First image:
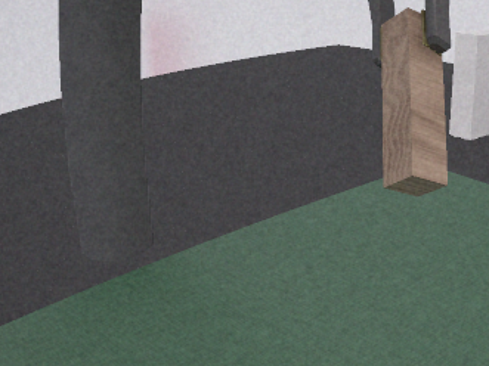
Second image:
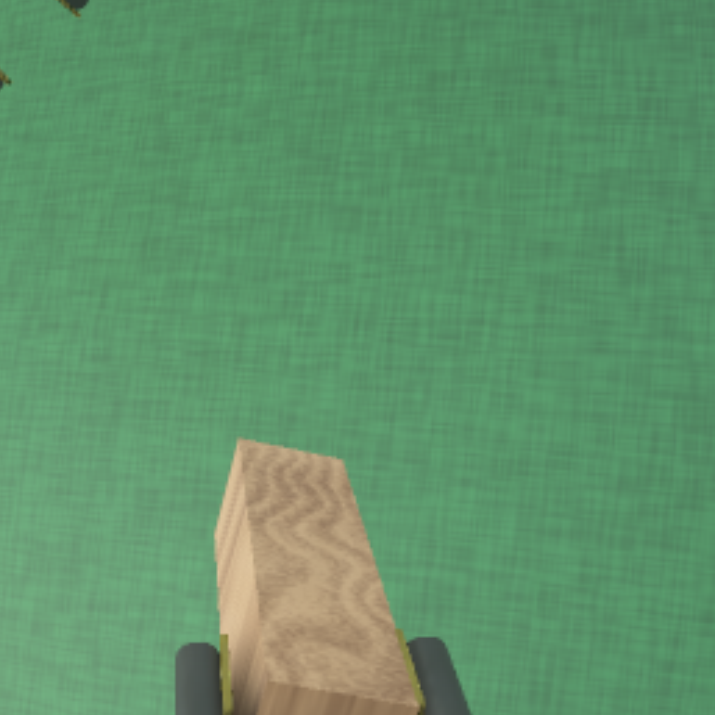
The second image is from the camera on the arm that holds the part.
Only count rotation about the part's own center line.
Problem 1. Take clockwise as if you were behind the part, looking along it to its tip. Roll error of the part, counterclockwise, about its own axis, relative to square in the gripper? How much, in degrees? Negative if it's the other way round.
-13
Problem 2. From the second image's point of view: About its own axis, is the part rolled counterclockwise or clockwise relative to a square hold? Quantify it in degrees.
Clockwise, 13°
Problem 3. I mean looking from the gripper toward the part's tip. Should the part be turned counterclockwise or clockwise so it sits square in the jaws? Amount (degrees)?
Counterclockwise, 13°
